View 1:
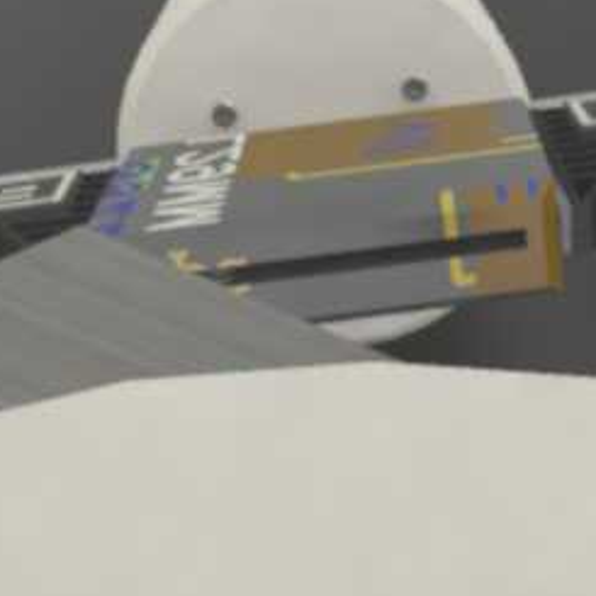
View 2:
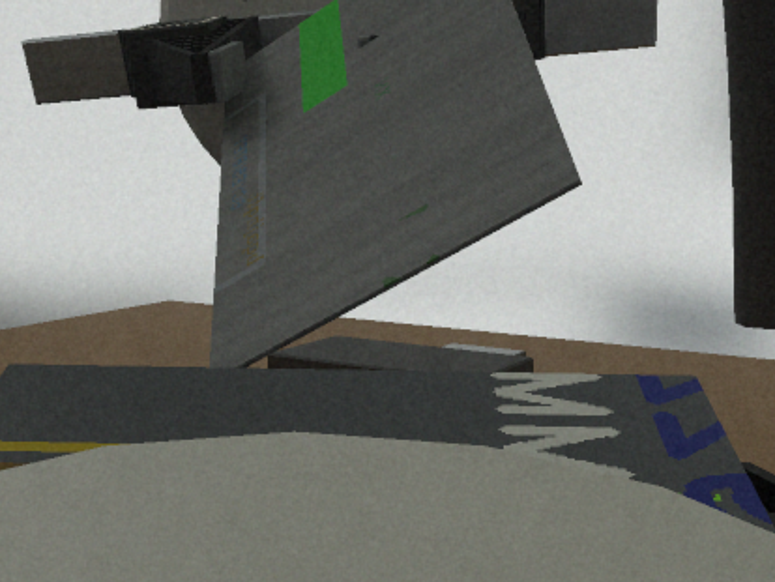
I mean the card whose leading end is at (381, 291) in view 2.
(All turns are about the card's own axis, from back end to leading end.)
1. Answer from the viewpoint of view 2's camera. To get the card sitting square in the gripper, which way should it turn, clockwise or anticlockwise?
Clockwise
